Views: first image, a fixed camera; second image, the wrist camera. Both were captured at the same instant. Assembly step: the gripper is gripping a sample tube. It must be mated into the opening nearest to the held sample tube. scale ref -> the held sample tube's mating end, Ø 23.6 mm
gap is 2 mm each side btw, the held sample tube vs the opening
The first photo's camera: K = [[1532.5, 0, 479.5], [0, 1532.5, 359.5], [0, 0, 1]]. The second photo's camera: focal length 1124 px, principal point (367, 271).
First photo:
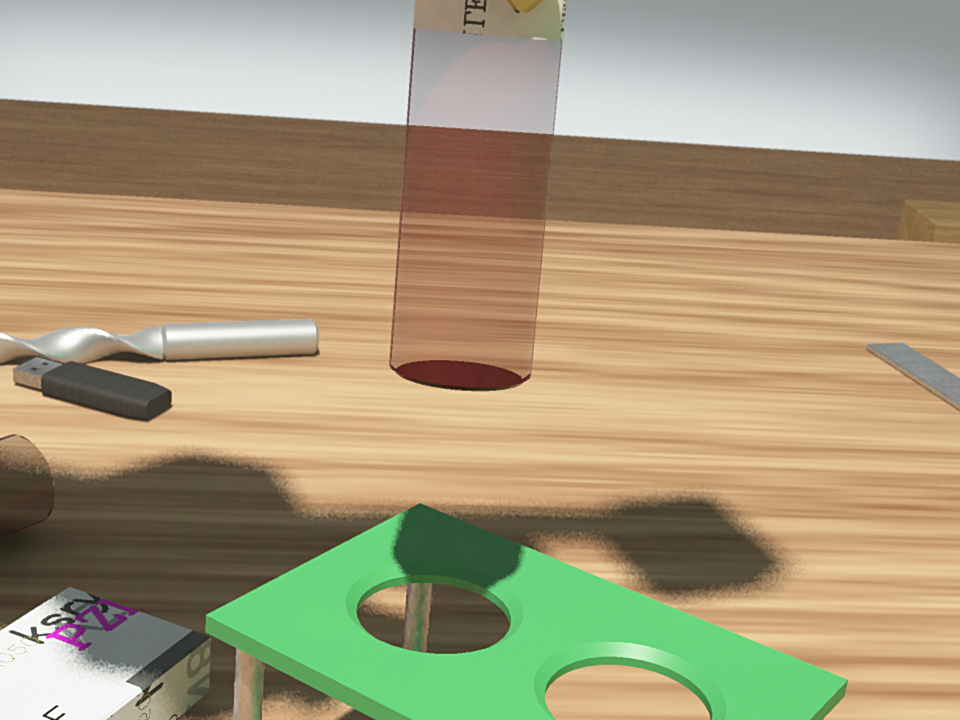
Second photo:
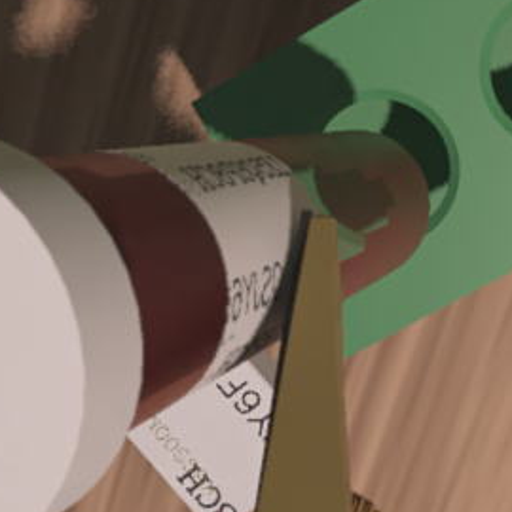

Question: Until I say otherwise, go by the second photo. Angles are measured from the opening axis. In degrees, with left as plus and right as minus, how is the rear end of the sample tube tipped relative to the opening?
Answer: +8°
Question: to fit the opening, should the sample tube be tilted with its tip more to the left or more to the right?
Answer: left
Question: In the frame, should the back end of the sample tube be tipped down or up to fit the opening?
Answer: down
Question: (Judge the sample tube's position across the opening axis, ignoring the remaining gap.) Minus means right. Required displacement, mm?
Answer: 2 mm
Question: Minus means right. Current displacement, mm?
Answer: -2 mm
